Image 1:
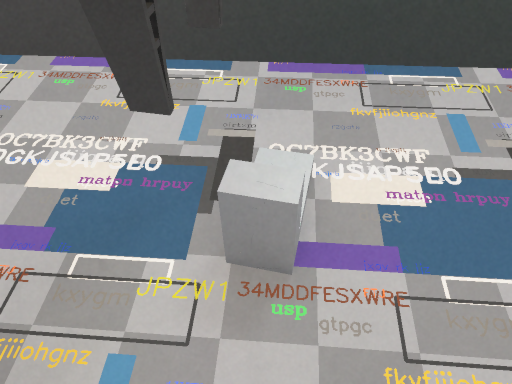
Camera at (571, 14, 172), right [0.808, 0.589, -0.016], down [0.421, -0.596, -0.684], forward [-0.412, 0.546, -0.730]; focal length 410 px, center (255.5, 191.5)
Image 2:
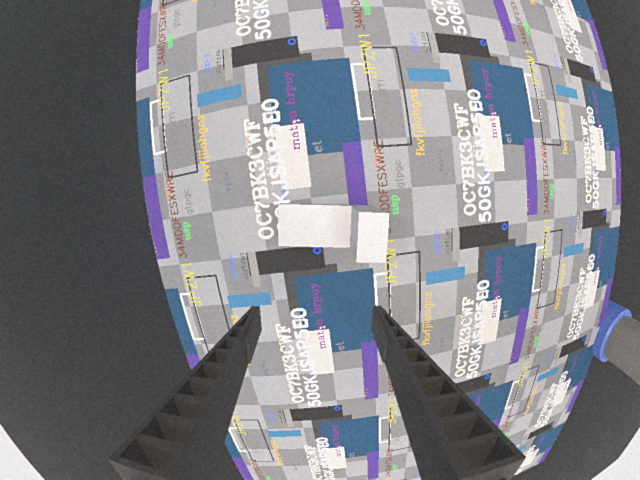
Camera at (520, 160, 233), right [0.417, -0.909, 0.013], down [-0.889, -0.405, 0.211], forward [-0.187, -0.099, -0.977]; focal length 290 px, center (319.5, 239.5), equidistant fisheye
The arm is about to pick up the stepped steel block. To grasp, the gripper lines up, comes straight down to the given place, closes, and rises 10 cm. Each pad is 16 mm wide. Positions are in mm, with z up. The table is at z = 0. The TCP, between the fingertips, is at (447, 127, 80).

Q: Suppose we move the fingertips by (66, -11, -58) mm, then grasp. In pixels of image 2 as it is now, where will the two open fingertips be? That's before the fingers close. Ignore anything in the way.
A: (322, 212) and (409, 213)

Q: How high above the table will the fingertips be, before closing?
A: 22 mm

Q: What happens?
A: It's held firmly, and lifts cleanly.

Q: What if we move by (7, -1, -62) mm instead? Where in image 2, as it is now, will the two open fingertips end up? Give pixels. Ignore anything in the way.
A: (278, 274) and (362, 274)

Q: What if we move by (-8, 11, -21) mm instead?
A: (246, 306) and (345, 307)

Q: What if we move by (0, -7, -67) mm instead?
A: (283, 283) and (365, 283)

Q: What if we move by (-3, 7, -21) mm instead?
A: (255, 303) and (355, 303)

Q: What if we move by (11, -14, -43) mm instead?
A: (294, 285) and (384, 284)

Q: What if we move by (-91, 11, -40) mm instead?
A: (222, 373) and (299, 378)
